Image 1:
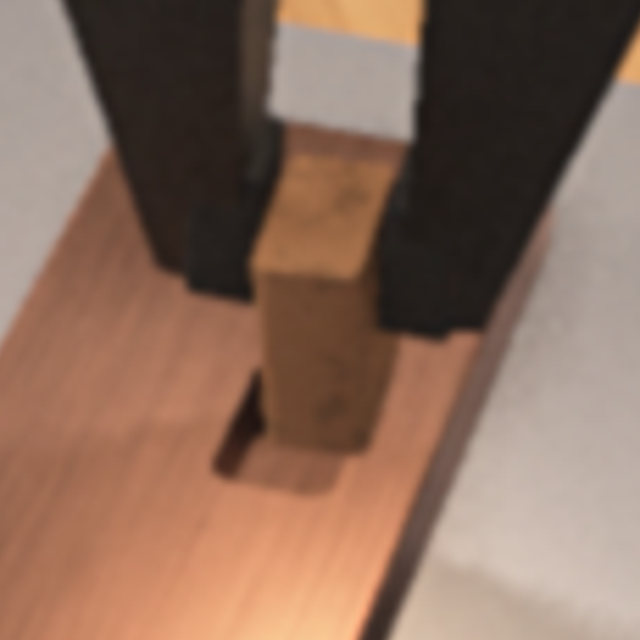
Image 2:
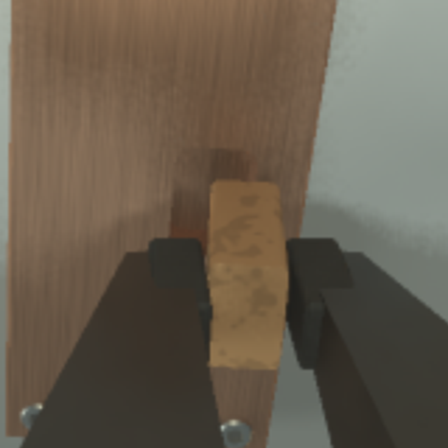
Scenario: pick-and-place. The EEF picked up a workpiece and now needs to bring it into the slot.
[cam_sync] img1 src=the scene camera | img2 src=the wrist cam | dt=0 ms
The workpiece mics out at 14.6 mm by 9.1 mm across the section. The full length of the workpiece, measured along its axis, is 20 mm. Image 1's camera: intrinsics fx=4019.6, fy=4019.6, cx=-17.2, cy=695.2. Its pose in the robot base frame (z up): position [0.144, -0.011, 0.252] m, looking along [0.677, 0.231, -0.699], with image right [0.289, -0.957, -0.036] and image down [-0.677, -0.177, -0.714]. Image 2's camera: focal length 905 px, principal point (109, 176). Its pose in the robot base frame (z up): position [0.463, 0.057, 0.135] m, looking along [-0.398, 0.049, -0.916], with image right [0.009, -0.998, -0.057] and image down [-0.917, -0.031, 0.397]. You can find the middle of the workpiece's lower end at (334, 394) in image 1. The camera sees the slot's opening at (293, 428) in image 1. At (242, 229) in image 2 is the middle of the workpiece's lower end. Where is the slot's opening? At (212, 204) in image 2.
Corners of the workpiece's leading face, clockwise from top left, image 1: (303, 332), (403, 343), (367, 457), (264, 445)
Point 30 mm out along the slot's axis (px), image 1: (299, 154)
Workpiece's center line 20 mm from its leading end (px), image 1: (323, 219)
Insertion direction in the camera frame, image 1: [0.04, 0.71, 0.70]
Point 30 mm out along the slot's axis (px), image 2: (225, 319)
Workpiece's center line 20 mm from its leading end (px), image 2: (244, 316)
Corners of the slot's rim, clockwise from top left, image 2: (177, 145), (259, 151), (245, 259), (167, 253)
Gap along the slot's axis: 5.6 mm
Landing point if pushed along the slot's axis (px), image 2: (239, 211)
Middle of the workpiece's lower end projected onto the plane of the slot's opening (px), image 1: (333, 442)

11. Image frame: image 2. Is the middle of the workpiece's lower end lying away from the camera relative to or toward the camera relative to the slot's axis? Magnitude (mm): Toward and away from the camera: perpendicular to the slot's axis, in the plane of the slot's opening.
Away, 1.7 mm

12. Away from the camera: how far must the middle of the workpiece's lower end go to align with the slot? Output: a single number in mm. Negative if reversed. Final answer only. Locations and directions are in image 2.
-1.7

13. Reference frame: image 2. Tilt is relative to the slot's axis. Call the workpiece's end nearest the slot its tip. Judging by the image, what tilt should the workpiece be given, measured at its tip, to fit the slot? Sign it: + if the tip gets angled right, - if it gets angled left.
-4°

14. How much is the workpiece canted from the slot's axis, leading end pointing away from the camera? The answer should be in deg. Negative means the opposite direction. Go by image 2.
-3

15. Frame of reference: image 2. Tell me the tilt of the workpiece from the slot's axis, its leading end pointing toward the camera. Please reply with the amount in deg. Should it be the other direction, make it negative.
3

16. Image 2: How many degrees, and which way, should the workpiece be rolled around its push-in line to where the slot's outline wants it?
3° clockwise.

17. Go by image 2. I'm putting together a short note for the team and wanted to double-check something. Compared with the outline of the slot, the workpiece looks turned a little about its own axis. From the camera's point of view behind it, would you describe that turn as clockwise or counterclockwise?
Counterclockwise
